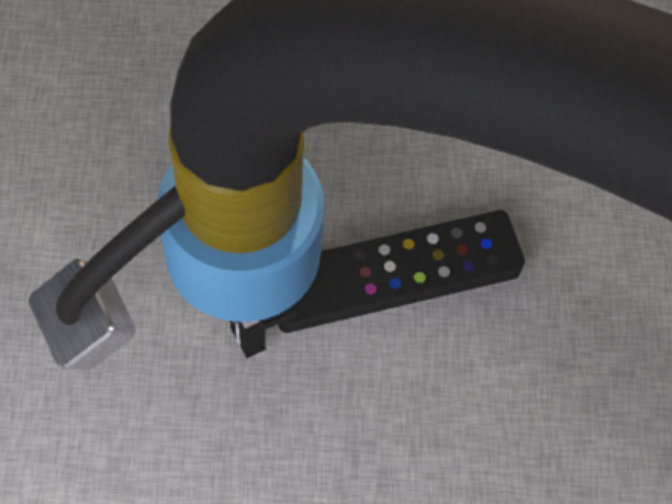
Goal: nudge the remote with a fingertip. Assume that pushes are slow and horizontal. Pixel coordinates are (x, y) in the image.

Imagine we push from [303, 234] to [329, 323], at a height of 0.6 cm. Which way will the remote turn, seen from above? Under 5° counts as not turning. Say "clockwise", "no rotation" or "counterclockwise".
counterclockwise

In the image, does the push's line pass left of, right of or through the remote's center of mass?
Left of it

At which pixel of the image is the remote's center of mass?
[394, 270]

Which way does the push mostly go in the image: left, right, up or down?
down
